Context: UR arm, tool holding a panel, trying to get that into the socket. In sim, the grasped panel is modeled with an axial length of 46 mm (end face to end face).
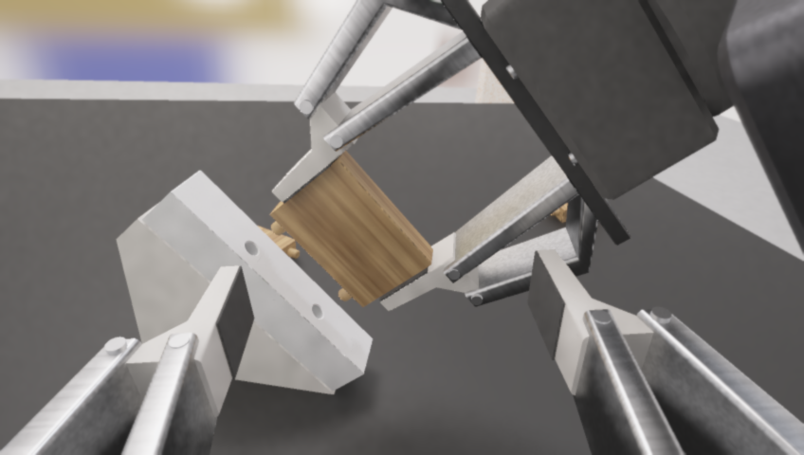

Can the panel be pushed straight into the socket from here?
Yes. It's lined up and straight, so guide it straight in.

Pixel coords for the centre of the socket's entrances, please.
[286, 280]

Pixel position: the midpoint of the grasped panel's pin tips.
[309, 264]

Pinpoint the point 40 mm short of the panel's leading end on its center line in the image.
[378, 215]

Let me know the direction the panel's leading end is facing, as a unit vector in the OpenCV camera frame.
[-0.76, 0.52, 0.39]

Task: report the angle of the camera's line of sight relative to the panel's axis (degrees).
56°

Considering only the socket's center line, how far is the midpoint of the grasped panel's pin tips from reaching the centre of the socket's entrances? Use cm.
1.6 cm

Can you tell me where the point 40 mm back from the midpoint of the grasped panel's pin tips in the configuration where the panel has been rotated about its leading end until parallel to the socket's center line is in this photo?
[378, 215]

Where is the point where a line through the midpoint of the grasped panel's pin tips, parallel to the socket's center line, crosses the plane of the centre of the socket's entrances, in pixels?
[285, 281]
